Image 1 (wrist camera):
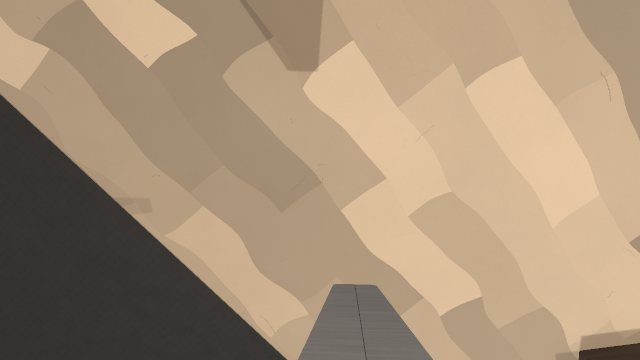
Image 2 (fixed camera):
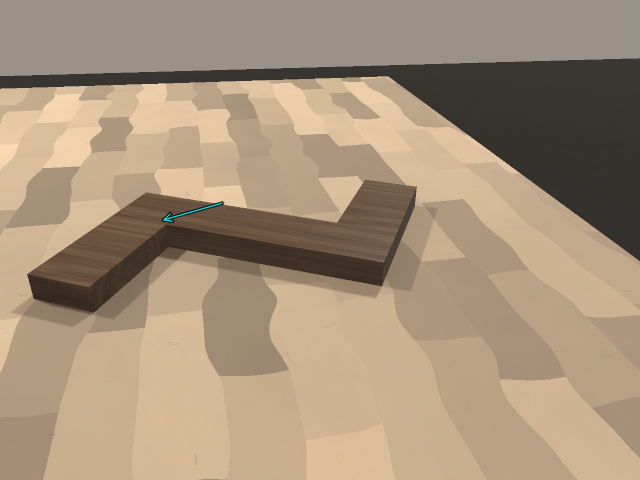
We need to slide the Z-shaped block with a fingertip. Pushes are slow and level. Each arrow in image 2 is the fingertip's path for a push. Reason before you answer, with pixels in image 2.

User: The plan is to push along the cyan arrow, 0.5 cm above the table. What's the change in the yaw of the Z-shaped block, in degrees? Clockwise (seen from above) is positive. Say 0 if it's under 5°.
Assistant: Center of mass: (252, 234)
Path: (222, 203) to (163, 219)
Looking along the push, its line passes 4.1 cm right of the center of mass.
Pushing on the right turns it counterclockwise.
Answer: -10
